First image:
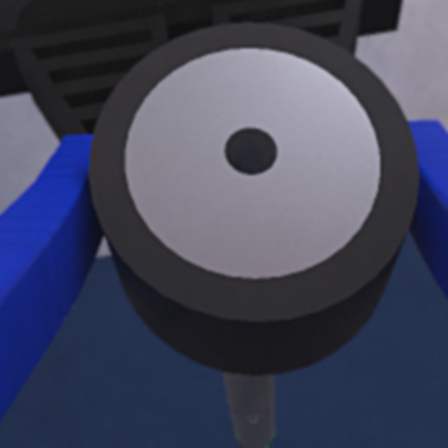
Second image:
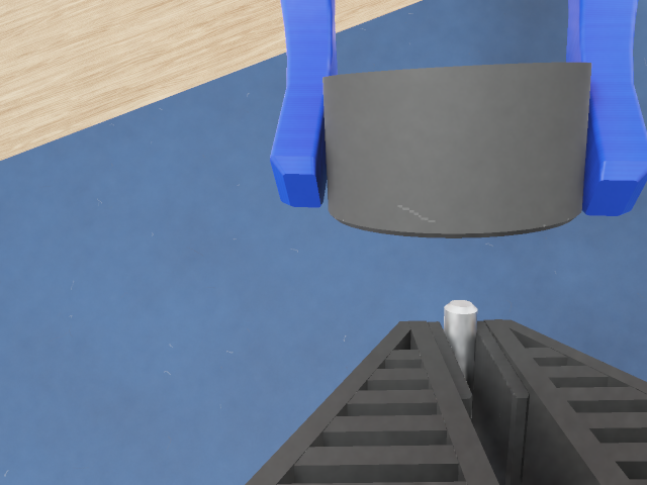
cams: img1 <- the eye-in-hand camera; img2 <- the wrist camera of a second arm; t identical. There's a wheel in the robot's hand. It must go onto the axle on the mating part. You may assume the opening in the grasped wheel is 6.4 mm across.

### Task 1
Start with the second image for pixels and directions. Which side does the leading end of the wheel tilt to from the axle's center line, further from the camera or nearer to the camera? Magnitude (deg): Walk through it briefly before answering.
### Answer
If it were straight, the wheel would be seen about 80° from end-on
It's seen about 79° from end-on
Its back end leans 80 - 79 = 1° nearer to the camera, so its leading end points further from the camera
=> Further, 1°
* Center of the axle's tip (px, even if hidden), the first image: (236, 264)
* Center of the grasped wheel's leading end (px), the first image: (250, 225)
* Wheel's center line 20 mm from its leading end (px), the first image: (250, 157)
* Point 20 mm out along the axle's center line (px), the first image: (231, 212)
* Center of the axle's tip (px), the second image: (461, 303)
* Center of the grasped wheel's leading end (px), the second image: (449, 210)
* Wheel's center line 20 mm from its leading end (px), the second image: (450, 82)
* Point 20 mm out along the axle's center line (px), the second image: (466, 184)
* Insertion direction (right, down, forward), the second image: [0.01, 0.97, 0.23]
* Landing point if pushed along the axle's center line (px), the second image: (445, 302)
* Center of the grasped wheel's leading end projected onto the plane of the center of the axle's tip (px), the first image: (252, 265)

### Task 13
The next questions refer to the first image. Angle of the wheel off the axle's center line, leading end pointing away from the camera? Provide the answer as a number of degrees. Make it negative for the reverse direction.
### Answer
-1
